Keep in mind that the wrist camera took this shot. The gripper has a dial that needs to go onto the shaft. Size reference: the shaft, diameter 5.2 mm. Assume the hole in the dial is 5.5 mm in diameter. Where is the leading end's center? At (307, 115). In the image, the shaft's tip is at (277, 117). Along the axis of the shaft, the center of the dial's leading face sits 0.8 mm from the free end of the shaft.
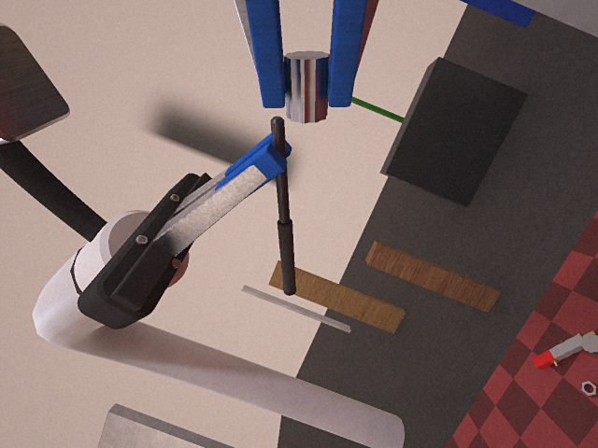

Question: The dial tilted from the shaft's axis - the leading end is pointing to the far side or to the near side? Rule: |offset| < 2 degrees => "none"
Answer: none

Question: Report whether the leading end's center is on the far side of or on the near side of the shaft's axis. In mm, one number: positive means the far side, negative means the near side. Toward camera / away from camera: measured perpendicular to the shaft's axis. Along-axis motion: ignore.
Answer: -1.6

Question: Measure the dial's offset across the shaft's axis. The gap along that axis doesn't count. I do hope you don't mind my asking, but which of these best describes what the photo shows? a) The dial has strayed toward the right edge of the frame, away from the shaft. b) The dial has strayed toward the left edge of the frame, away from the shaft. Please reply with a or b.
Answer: a
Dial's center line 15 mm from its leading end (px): (306, 69)
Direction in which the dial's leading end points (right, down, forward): [0.02, 0.76, 0.65]
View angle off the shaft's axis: 70 degrees
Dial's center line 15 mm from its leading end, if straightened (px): (306, 69)
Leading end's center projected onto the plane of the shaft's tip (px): (307, 118)
